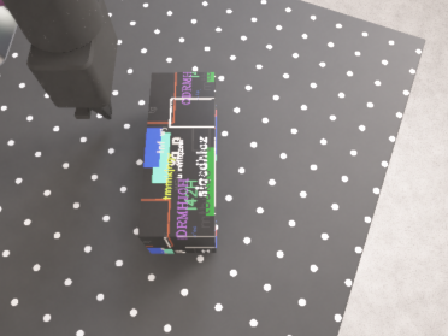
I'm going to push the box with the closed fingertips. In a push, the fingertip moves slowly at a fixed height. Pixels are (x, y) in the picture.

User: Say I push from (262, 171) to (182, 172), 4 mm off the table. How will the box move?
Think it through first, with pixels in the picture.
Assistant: In the picture, it goes mostly left.
The center of mass is at (183, 161). Projected to the push's height, it's at (185, 172).
The push's line passes through the center of mass.
Pushing left, through the center of mass, slides it with almost no turn.
Answer: It slides along with almost no turn.
